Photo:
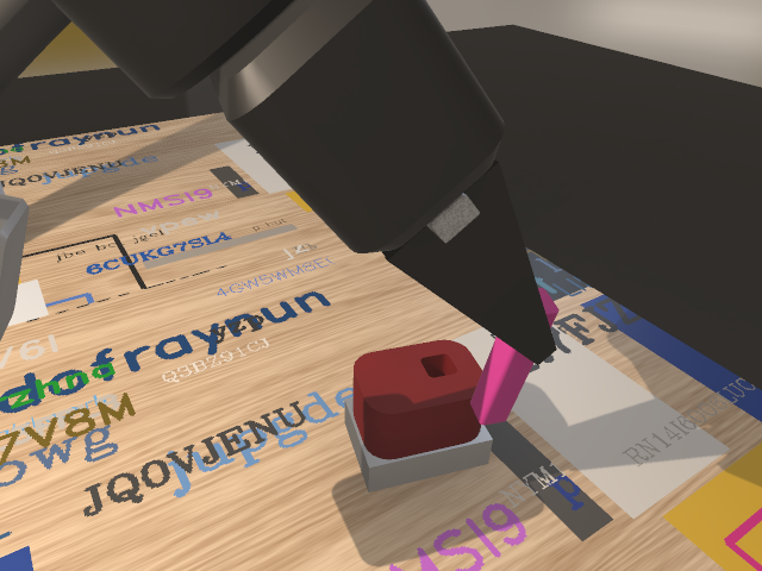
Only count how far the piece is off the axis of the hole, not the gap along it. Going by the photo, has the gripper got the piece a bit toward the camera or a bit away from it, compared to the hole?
A bit toward the camera, 24 mm.
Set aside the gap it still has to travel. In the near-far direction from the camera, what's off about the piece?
It's too near the camera.
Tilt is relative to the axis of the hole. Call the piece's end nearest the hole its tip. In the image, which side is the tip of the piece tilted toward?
Left
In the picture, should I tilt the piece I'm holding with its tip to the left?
No
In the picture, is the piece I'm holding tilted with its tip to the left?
Yes
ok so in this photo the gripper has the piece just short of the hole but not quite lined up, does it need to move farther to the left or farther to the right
farther to the left
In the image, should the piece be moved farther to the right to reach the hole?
No
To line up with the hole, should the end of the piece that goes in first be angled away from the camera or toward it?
toward
